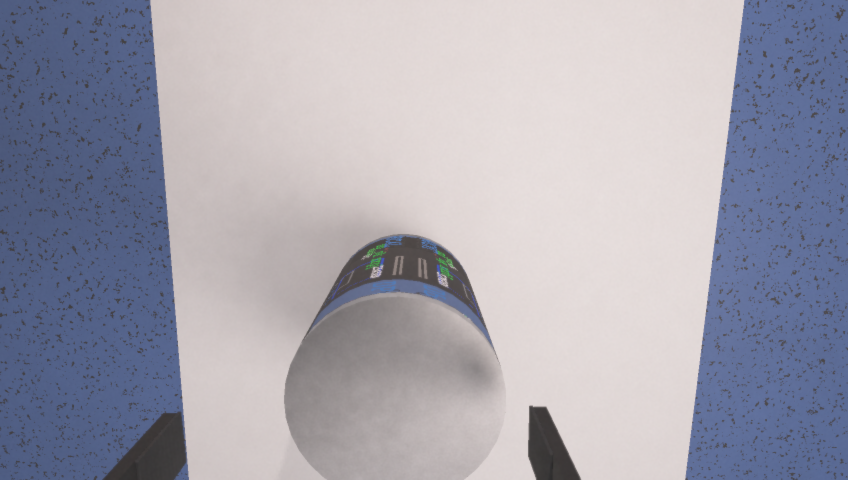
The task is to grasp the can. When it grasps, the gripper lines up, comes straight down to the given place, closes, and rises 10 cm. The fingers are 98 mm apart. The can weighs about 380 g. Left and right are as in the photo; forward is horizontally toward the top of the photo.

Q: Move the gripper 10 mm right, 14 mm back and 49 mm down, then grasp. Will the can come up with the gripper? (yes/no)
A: yes

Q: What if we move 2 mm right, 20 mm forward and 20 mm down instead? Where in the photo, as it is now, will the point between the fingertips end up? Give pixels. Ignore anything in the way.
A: (367, 340)

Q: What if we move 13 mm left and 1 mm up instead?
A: (311, 436)

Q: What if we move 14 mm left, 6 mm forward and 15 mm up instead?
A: (296, 444)

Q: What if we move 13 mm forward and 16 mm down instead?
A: (361, 367)
